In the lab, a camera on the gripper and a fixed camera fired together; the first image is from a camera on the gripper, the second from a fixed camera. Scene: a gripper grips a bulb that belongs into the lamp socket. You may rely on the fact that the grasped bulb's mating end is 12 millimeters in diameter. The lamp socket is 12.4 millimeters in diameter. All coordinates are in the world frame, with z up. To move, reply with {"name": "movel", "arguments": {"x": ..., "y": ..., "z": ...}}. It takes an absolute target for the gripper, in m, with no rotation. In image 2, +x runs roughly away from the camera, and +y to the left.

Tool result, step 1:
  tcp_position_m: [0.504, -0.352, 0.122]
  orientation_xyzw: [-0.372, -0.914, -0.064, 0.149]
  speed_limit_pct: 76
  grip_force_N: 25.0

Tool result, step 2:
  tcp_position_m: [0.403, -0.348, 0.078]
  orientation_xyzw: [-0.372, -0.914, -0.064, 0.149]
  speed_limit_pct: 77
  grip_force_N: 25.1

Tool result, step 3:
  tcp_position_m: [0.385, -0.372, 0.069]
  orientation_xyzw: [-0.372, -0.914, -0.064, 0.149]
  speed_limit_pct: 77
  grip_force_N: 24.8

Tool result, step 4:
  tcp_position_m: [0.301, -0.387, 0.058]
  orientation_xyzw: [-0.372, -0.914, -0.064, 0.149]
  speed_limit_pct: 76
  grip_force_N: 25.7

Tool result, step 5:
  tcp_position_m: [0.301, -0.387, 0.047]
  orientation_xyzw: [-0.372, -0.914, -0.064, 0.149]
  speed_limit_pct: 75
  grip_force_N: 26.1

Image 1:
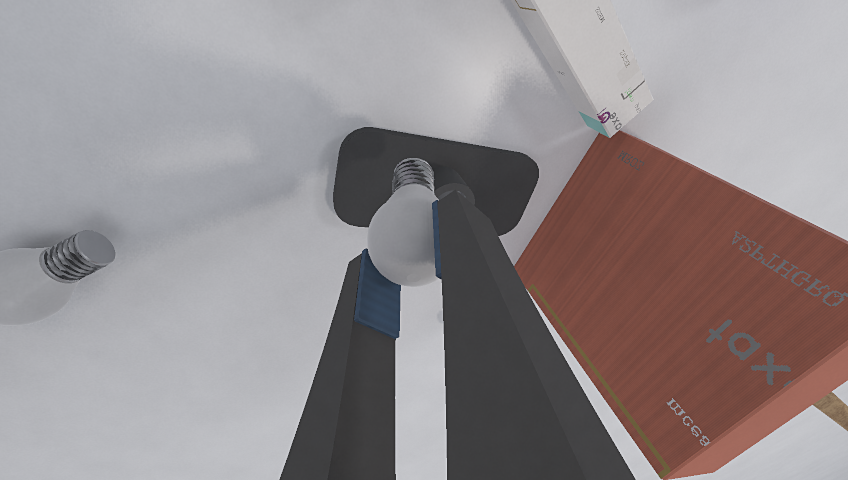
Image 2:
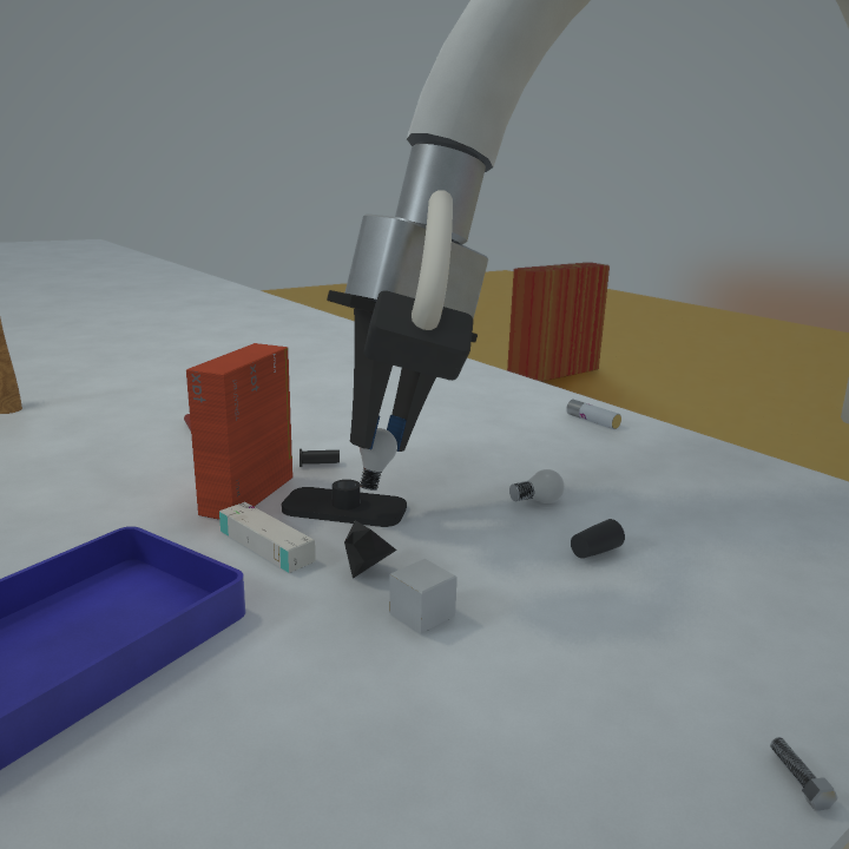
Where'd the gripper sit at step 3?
[0.385, -0.372, 0.069]
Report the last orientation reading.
[-0.372, -0.914, -0.064, 0.149]
